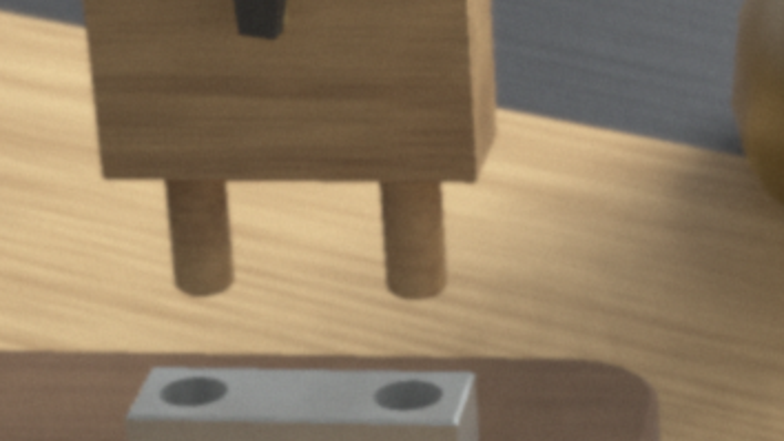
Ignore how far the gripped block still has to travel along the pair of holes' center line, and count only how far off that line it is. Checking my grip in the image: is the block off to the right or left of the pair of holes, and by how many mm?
Right, 2.1 mm
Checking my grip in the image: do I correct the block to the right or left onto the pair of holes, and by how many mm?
Left, 2.1 mm
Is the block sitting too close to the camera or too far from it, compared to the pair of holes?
Too far
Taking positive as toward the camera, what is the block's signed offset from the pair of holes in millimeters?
-9.3 mm
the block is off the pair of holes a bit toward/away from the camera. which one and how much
away, 9.3 mm
